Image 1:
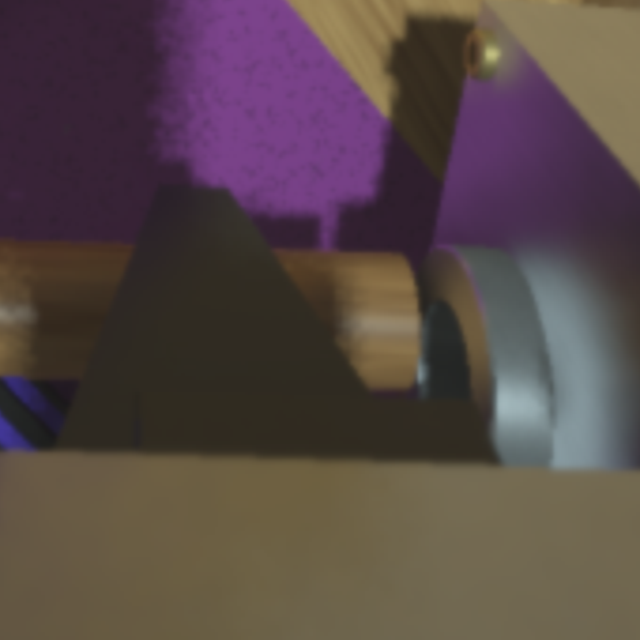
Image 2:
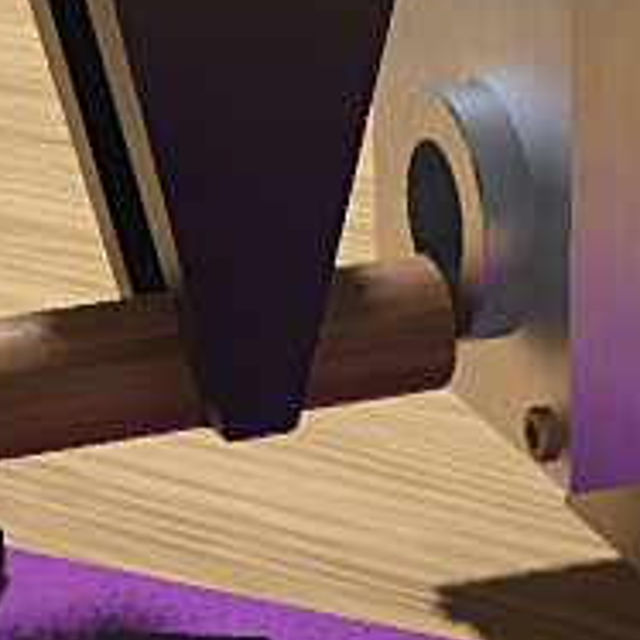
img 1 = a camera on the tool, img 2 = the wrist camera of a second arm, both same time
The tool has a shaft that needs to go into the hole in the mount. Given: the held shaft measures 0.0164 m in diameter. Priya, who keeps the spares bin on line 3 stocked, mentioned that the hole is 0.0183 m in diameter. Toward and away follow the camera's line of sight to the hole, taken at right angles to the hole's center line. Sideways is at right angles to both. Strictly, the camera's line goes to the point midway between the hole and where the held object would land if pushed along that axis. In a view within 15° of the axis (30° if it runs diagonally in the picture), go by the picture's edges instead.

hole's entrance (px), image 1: [443, 382]
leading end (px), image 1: [400, 320]
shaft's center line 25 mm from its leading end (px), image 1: [204, 313]
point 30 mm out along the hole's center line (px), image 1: [185, 365]
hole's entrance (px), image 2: [434, 215]
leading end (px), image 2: [428, 322]
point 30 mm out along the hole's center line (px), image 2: [190, 246]
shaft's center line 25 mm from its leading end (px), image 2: [230, 352]
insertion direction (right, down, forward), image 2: [0.98, -0.13, 0.18]
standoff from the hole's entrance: 1.5 mm
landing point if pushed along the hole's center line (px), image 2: [440, 320]
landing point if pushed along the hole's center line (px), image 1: [412, 321]

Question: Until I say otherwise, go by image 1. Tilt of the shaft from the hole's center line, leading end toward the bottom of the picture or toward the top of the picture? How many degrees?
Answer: 2° up

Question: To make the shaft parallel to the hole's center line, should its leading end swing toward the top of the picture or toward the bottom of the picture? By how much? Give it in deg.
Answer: 2° down

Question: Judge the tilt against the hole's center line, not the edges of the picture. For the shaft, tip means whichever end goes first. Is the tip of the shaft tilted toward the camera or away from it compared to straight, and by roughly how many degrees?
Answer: Toward the camera, 2°

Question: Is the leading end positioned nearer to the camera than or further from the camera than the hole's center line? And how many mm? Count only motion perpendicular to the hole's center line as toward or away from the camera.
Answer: 10.9 mm further

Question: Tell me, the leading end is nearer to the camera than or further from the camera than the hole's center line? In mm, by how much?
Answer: 10.9 mm further

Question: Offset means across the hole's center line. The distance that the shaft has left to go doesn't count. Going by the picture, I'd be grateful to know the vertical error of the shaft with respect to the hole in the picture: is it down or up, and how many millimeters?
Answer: Up, 6.7 mm

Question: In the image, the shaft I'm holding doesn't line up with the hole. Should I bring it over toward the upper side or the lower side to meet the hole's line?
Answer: lower

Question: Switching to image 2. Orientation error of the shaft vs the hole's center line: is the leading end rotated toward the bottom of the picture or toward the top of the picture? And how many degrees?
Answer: 1° up

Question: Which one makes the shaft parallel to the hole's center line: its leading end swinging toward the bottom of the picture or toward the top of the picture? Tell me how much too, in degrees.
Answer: 1° down
